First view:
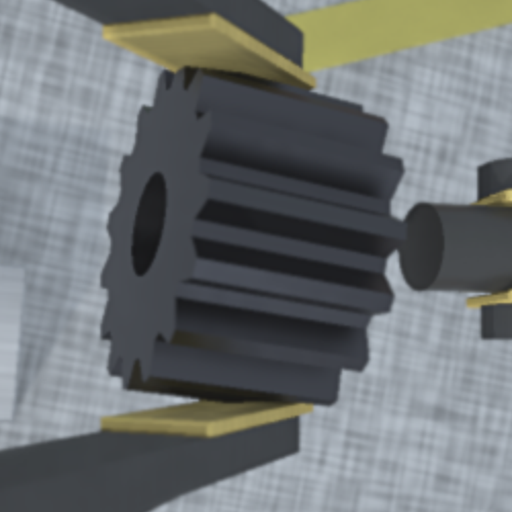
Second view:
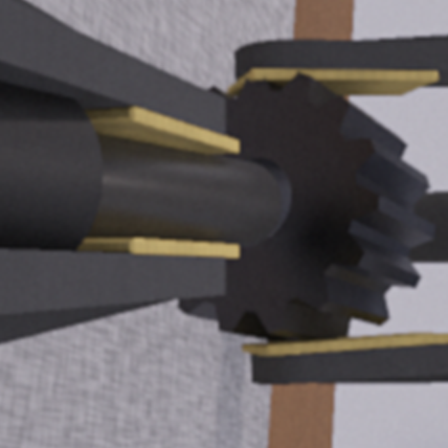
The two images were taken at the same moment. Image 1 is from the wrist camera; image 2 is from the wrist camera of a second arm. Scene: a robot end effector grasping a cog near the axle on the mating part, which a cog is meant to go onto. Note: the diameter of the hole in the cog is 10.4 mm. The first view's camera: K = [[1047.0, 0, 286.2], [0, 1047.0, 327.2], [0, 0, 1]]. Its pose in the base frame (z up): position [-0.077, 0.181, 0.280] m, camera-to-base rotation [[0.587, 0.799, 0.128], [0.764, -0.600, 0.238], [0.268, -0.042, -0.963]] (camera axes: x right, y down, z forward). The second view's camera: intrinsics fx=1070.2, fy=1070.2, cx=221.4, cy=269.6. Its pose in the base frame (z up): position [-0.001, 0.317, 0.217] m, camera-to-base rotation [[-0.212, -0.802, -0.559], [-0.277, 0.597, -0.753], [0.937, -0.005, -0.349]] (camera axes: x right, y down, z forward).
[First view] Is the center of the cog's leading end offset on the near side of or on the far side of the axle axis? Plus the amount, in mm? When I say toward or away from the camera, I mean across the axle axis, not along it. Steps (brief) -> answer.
The first view: leading end at (324, 259), axle at (420, 246)
The second view: leading end at (252, 199), axle at (243, 204)
Let g be the gap along the axis, d the offset away from the first view's camera, and s the offset downward in the first view
s ≈ 1.7 mm
In the first view it looks 9.9 mm out along the axis: 0.86 g + 0.51 d = 9.9
In the second view it looks 1.0 mm out along the axis: 0.46 g - 0.86 d - 0.23 s = 1.0
Solving: g = 9.5 mm, d = 3.4 mm
So: Far side, 3.4 mm
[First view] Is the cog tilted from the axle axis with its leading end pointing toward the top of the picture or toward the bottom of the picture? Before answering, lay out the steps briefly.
Leading end at (324, 259)
10 mm back along its center line: (236, 241)
If it were straight, that would be at (234, 256)
The difference has a component of 14.5 px toward the top of the picture
At about 9.94 px/mm, that's 14.5 / 9.94 = 1.5 mm
Its back end leans asin(1.5 / 10) = 9° that way, so its leading end points toward the bottom of the picture
So: Down
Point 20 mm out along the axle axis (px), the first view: (242, 239)
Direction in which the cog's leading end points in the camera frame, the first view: [0.90, 0.15, 0.41]
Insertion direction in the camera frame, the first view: [0.92, 0.00, 0.40]
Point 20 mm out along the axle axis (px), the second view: (315, 213)
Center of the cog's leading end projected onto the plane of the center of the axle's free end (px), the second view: (214, 194)
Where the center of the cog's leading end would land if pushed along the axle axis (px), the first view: (402, 261)
